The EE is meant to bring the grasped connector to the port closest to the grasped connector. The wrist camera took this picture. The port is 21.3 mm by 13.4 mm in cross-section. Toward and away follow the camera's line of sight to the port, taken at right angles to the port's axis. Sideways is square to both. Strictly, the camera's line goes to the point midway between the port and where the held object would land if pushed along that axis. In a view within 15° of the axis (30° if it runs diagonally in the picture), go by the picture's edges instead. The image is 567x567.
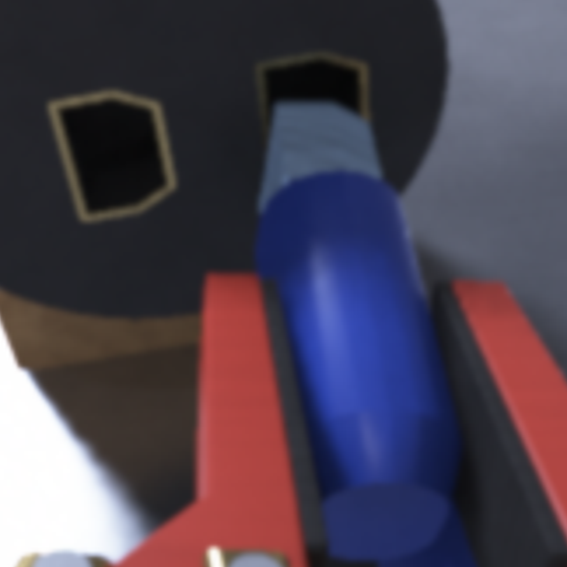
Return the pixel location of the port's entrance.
[315, 119]

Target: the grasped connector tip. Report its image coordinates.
[312, 156]

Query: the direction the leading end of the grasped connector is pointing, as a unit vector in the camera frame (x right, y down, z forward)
[0.04, -0.68, 0.73]

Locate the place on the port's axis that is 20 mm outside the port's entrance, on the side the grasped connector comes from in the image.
[351, 214]

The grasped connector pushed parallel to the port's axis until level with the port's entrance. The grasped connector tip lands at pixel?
[310, 149]

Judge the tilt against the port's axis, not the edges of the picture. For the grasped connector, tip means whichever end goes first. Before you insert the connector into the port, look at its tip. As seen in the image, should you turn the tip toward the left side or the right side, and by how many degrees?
The left side, 7 degrees

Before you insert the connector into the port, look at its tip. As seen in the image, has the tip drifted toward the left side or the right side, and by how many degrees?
The right side, 7 degrees

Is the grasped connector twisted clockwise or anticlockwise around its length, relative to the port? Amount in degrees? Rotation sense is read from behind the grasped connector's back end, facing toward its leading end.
11 deg clockwise

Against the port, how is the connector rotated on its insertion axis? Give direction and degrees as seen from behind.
Clockwise 11°

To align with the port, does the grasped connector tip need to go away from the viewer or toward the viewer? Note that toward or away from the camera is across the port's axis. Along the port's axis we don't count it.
Toward

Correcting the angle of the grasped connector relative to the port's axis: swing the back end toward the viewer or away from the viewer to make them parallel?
Toward

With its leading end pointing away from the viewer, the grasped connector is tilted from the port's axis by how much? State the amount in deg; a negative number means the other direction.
-3
